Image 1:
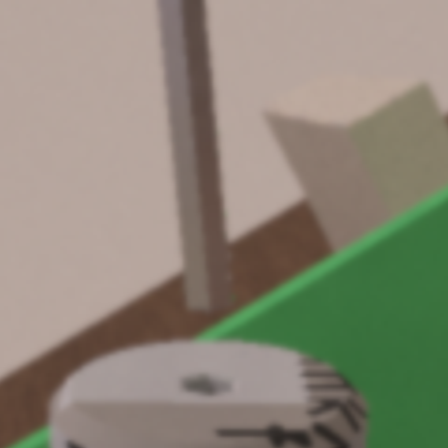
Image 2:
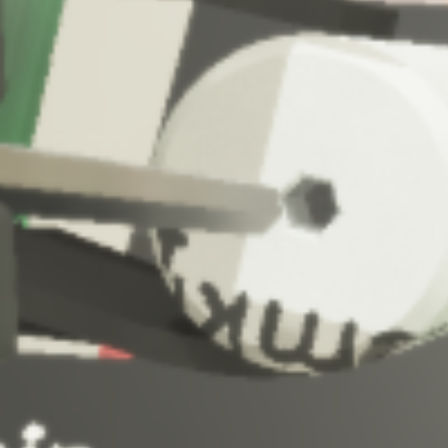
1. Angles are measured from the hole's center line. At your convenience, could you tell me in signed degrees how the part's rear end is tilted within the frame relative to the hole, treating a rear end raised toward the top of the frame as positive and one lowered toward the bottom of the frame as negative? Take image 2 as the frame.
+5°
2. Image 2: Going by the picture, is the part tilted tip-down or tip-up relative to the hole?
tip-down
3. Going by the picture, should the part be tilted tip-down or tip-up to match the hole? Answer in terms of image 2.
tip-up
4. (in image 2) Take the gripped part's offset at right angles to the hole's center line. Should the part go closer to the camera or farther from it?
Closer
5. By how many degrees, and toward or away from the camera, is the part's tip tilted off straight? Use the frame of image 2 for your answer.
2 degrees, away from the camera.
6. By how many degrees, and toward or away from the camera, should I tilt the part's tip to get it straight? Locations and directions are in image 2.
2 degrees, toward the camera.
